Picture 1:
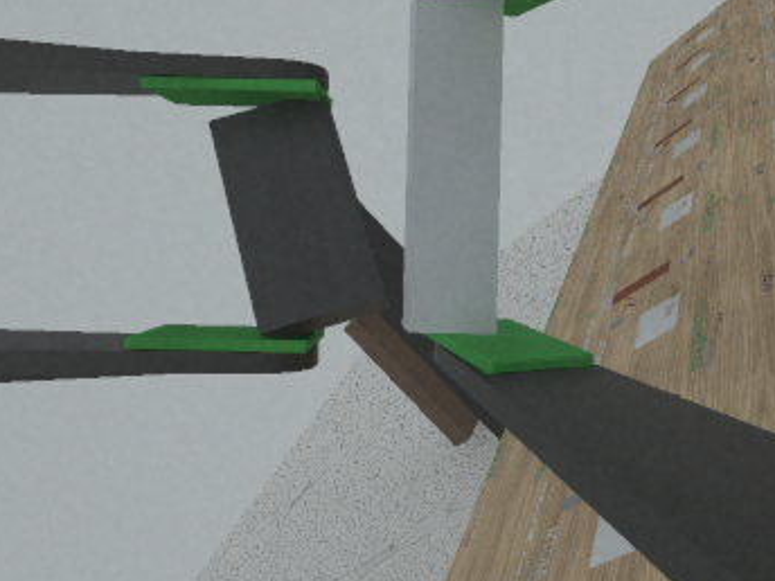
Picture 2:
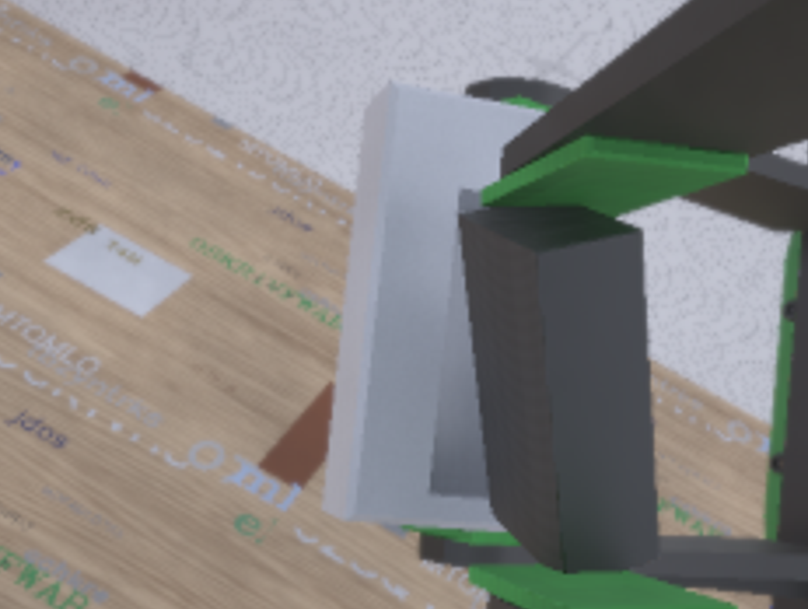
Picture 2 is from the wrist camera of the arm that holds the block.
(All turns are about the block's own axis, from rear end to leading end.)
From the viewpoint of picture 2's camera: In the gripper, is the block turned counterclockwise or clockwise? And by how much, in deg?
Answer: Counterclockwise, 17 degrees
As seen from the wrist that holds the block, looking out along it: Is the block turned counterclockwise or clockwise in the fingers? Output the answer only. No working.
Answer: Counterclockwise
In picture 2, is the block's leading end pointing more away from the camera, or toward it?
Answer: Away
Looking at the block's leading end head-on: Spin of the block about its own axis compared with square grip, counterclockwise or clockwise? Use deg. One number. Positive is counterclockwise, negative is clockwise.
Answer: -17
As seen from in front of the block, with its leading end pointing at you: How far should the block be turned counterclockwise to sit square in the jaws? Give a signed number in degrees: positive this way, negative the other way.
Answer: 17
